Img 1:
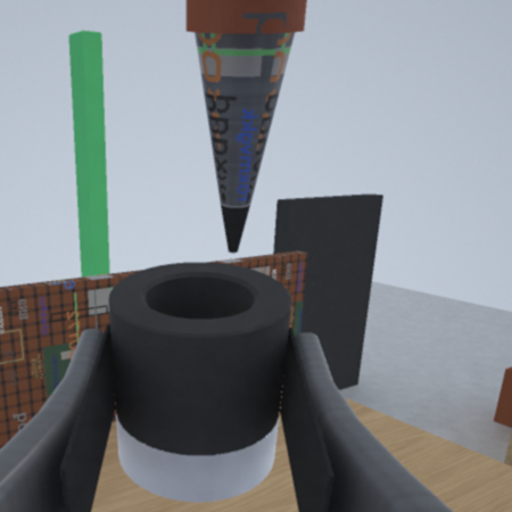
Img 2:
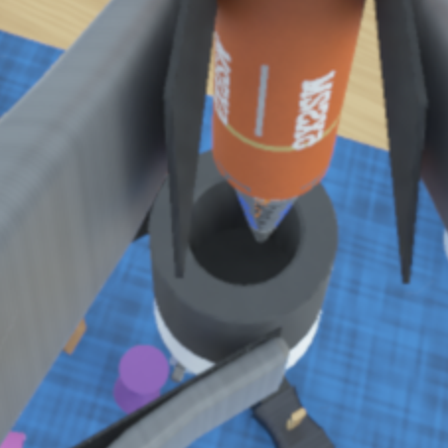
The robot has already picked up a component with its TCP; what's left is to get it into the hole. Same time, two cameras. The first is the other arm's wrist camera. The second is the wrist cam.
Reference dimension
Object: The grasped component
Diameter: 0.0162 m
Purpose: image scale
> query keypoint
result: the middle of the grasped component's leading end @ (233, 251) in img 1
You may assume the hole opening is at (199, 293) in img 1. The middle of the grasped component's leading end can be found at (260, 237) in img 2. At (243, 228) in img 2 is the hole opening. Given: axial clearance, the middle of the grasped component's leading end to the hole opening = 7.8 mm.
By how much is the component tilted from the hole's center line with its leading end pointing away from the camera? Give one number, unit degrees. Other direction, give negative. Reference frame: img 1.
0
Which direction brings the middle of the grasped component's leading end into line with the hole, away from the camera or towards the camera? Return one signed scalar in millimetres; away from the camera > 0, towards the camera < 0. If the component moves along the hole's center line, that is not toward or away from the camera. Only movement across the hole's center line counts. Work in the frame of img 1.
0.3
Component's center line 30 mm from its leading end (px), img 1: (244, 41)
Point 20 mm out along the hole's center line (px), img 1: (202, 173)
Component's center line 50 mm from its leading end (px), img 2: (281, 71)
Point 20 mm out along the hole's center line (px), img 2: (248, 174)
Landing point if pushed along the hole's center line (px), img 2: (258, 256)
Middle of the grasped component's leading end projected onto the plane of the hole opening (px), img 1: (230, 295)
